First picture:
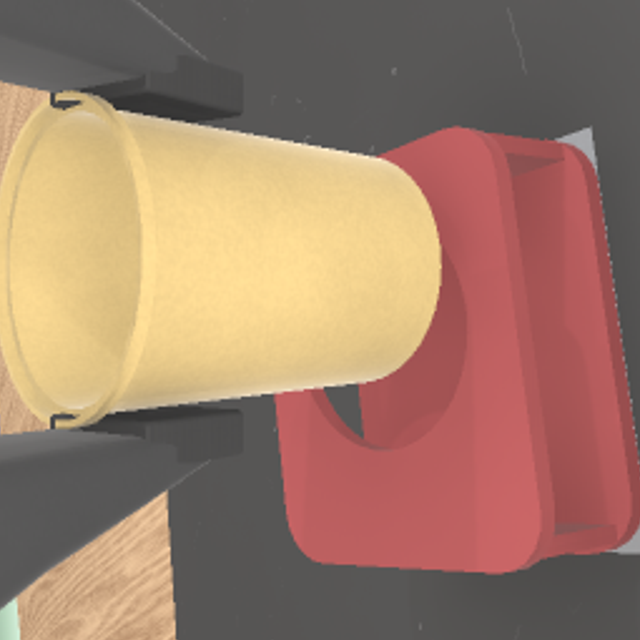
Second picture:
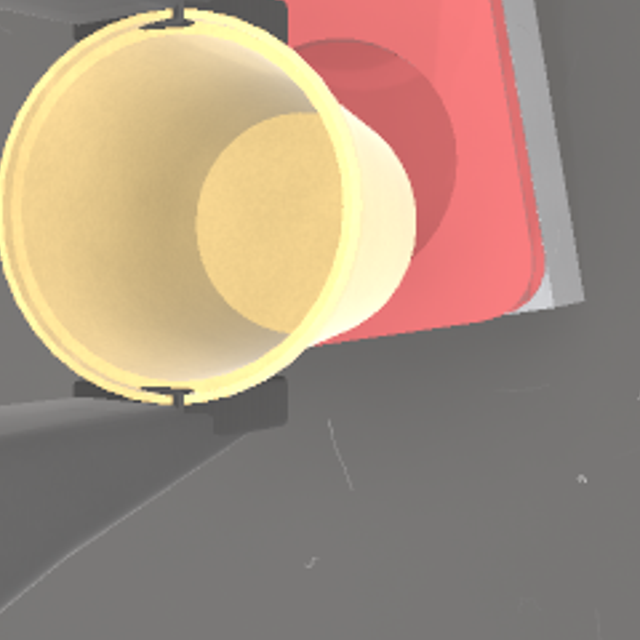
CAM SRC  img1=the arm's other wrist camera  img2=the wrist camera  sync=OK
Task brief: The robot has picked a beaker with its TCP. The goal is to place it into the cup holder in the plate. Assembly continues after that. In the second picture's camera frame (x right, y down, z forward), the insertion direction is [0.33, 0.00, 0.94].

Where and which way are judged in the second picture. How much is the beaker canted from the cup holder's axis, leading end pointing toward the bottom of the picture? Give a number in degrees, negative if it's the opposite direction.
0
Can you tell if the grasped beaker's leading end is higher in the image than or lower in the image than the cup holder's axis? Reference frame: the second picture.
lower
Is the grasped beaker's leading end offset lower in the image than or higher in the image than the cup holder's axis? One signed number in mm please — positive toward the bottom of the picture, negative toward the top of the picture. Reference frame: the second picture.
11
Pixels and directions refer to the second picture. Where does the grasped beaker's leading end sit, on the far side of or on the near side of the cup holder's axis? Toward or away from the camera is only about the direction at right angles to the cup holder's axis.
far side
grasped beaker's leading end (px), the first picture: (356, 269)
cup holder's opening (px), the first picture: (374, 329)
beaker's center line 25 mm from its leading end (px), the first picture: (237, 266)
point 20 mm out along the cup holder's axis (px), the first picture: (284, 330)
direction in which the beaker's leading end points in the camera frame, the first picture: [0.83, 0.00, 0.56]
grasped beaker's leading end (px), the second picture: (300, 223)
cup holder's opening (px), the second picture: (330, 164)
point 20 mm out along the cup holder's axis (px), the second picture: (297, 152)
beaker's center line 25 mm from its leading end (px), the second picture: (251, 217)
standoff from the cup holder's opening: 7 mm
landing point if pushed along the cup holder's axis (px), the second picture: (312, 225)
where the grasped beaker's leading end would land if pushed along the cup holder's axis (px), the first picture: (387, 270)
